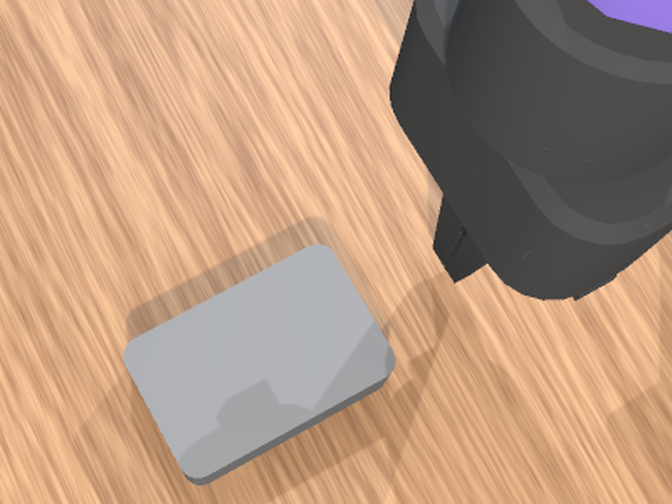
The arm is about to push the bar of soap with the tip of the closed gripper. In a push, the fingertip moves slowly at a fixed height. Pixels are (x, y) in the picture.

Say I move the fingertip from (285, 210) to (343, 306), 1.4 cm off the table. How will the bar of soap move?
It slides, and turns clockwise by about 25° (seen from above).
